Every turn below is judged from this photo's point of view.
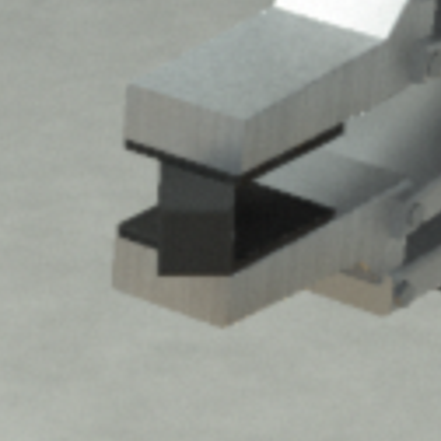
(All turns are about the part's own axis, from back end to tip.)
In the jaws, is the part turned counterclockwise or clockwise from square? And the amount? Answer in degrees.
4° counterclockwise

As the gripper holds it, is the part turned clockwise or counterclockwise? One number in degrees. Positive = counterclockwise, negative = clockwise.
4
